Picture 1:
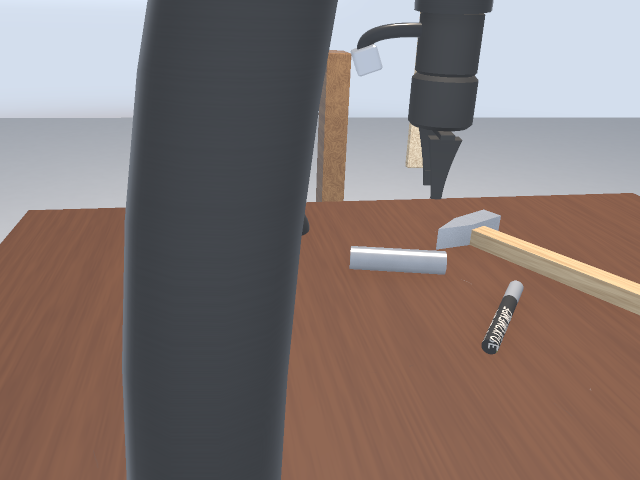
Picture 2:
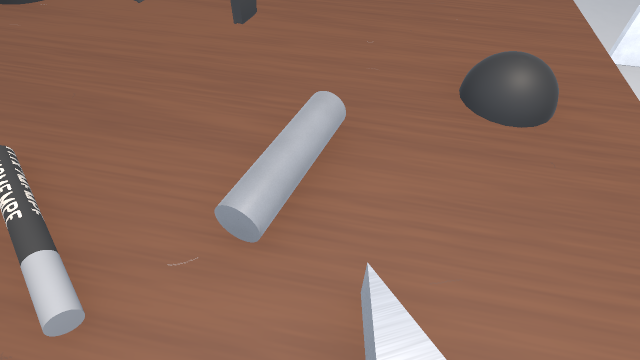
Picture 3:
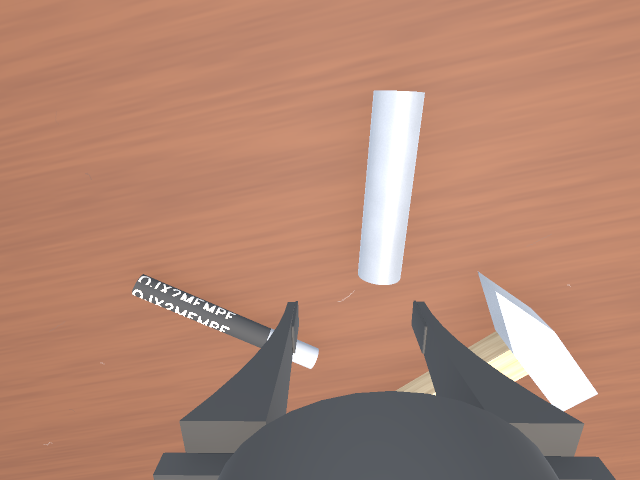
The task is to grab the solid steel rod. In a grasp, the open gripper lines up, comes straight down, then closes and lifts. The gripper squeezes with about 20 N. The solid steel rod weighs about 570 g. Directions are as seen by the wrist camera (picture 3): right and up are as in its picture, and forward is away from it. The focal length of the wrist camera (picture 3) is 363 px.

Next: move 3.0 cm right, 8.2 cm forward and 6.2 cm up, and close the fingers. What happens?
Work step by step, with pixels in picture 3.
Open fingertips: (354, 187) and (427, 186)
Their height above the table: 1.3 cm
Way in: clear.
The fingers overlap it by 1.6 cm from their tips.
Width at the pads: 2.9 cm
Once gripped, the pads press on it head-on.
Weight: about 570 g
Center of mass: (388, 191), 0.2 cm horizontally from the middle of where it's gripped
The pads can hold that.
Answer: It's held firmly, and lifts cleanly.

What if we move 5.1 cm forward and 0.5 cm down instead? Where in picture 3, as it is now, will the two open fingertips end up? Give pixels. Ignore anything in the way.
(303, 302) and (387, 302)

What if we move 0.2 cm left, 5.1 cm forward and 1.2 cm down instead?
(299, 316) and (383, 316)

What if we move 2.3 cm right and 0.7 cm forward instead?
(353, 309) and (462, 309)

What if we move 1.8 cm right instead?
(343, 312) and (457, 312)

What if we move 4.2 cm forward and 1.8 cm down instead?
(303, 330) and (391, 330)

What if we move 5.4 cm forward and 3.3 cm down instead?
(304, 352) and (386, 352)

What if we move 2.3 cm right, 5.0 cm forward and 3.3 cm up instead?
(346, 232) and (431, 231)

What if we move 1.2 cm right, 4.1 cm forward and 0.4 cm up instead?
(326, 288) and (414, 288)
